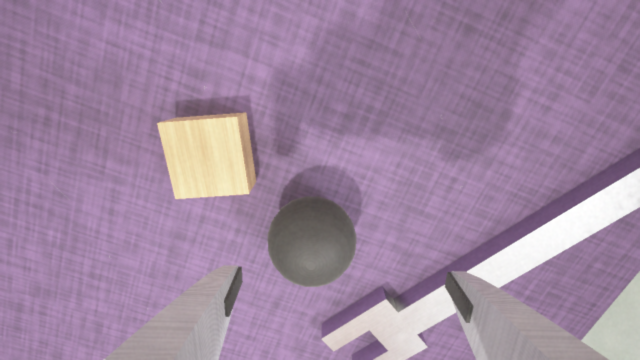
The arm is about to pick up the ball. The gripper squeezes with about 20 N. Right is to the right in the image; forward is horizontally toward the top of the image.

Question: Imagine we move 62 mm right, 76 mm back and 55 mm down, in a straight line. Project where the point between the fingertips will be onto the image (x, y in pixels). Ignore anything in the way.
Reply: [430, 323]

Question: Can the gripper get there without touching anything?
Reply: Yes
